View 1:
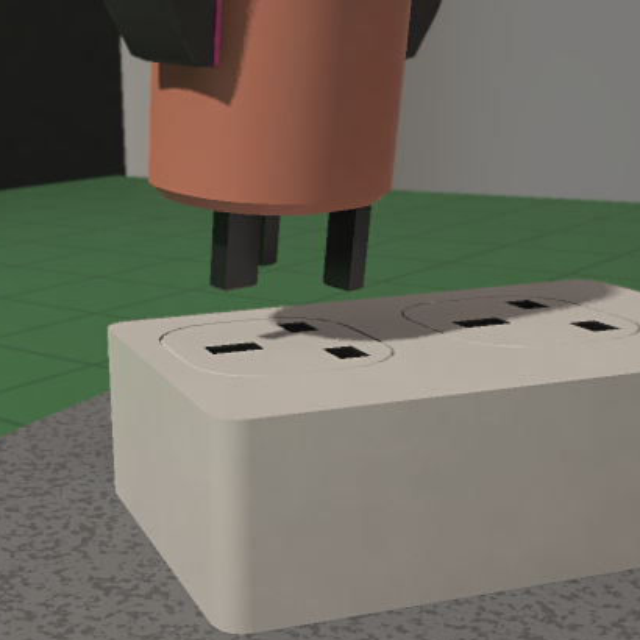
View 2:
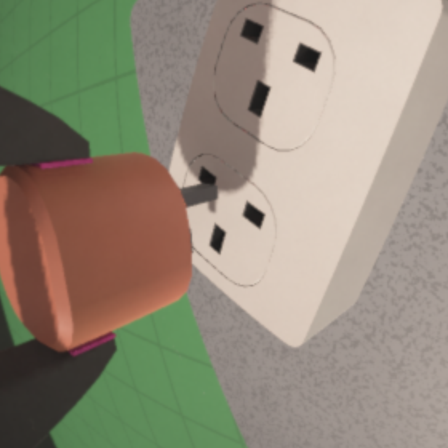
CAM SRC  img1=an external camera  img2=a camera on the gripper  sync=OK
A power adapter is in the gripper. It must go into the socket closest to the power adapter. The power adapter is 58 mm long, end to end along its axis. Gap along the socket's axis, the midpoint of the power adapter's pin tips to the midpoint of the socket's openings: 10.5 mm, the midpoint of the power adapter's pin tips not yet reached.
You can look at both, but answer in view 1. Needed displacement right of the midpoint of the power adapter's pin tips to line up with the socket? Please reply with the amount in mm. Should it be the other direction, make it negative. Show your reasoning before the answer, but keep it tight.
Leading end at (263, 281), socket at (272, 344)
Gap along the axis ≈ 10.5 mm
Pushed straight in, it lands at (263, 337)
Its miss has a component of 9.0 px left
Scale that way ≈ 5.44 px/mm
Offset = 9.0 / 5.44 = 1.7 mm
So: +1.7
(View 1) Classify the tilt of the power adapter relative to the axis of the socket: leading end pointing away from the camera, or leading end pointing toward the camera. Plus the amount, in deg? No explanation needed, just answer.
Away, 4°
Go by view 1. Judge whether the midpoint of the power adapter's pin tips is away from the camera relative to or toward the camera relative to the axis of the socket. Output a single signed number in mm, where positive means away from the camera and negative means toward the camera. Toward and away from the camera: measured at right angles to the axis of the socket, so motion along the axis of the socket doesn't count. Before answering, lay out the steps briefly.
View 1: leading end at (263, 281), socket at (272, 344)
View 2: leading end at (187, 216), socket at (222, 220)
Let g be the gap along the axis, d the offset away from view 1's camera, and s the offset to the right in view 1
s ≈ -1.7 mm
In view 1 it looks 11.5 mm out along the axis: 0.97 g + 0.23 d = 11.5
In view 2 it looks -4.4 mm across the axis (down is positive): -0.91 d - 0.41 s = -4.4
Solving: g = 10.5 mm, d = 5.6 mm
So: +5.6
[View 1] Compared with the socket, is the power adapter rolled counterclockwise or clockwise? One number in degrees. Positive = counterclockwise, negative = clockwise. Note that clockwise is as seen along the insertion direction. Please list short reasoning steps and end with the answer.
Across its leading end, its midline runs from (211, 265) to (320, 298)
Matched to the socket, that would run from (237, 263) to (292, 301)
So it's rolled about 24° counterclockwise
So: +24
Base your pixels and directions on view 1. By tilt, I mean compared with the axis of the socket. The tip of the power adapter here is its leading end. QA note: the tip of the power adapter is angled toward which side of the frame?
Left
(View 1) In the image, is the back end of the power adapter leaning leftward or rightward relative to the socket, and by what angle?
Rightward, 4°
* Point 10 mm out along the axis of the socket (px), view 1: (272, 289)
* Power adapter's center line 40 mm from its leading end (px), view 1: (278, 53)
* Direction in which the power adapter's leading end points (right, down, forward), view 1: [-0.03, 0.93, 0.36]
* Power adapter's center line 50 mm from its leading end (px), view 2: (47, 255)
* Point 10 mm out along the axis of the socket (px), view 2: (199, 227)
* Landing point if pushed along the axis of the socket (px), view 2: (211, 210)
